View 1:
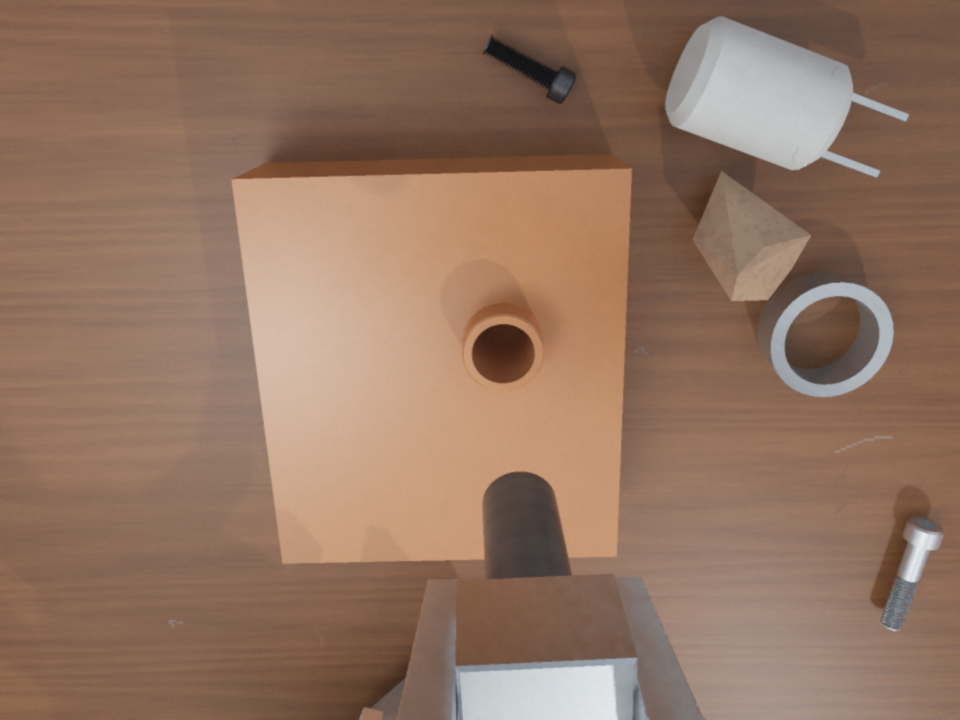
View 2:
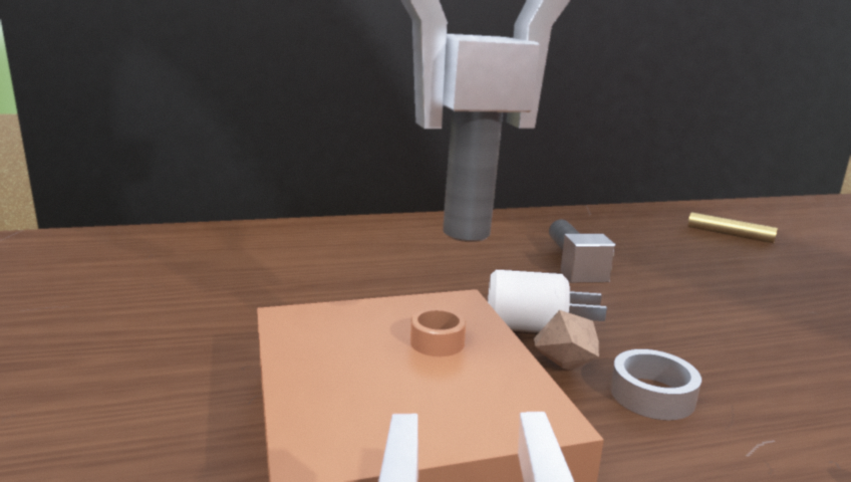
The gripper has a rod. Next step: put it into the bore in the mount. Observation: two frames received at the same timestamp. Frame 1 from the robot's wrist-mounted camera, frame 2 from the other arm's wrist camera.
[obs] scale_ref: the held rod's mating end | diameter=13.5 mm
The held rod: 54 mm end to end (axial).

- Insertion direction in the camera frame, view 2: [-0.04, 0.94, 0.34]
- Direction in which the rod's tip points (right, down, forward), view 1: [-0.02, -0.36, 0.93]
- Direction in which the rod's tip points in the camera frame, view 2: [-0.06, 0.94, 0.35]
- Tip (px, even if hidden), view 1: (518, 501)
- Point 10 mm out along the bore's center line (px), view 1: (504, 371)
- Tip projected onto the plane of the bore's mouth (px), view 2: (459, 343)
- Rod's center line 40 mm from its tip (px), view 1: (538, 655)
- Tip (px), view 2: (466, 234)
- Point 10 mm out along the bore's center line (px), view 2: (440, 291)
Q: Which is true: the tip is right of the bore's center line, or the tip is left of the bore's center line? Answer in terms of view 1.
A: Right
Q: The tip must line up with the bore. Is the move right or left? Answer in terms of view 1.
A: Left
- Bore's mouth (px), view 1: (503, 354)
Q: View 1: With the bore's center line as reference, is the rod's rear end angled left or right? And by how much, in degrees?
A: Right, 1 degree
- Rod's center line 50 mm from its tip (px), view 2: (482, 52)
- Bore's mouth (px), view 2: (438, 319)
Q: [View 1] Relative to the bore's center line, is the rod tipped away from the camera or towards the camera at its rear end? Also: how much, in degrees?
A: Away, 1 degree
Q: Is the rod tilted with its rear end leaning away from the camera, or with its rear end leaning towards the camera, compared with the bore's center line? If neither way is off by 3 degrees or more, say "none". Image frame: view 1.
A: none
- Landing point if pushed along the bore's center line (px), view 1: (512, 420)
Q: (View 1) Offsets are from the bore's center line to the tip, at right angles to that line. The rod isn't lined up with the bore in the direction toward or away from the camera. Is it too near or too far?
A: Too far
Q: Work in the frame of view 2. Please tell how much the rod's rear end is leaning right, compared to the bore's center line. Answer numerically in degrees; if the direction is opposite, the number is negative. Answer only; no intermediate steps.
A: 1
